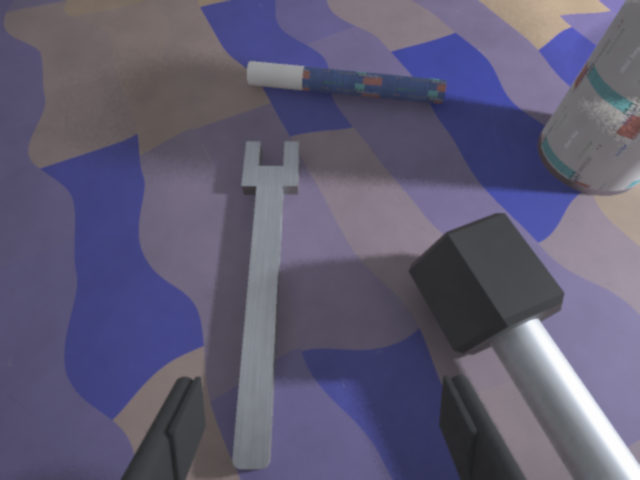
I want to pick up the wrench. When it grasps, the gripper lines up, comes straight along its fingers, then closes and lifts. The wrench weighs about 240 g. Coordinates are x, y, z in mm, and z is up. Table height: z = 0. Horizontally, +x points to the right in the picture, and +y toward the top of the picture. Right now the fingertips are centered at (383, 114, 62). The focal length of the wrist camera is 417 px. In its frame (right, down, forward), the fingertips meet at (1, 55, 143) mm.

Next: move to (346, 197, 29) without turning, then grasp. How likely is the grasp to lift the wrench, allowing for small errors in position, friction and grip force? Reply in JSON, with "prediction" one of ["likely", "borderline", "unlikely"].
{"prediction": "unlikely"}

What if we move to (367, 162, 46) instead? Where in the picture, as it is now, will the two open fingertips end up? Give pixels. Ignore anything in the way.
(192, 287) and (379, 286)

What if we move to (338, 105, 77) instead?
(38, 425) and (306, 424)
